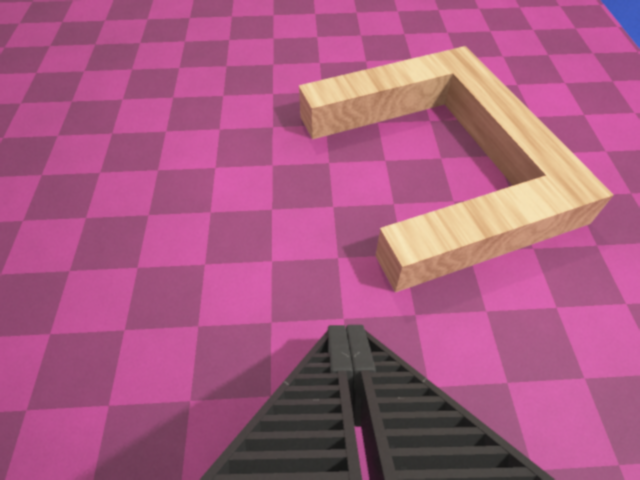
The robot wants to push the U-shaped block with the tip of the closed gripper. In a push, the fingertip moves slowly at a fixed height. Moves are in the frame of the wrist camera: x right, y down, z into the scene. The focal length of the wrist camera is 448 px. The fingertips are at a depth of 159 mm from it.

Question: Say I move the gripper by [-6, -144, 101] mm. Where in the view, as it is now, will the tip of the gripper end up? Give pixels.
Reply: [325, 58]

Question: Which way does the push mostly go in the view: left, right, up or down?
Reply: up

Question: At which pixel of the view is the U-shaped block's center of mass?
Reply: [456, 144]

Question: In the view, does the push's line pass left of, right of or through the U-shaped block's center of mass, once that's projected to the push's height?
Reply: Left of it

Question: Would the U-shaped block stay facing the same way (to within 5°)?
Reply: No
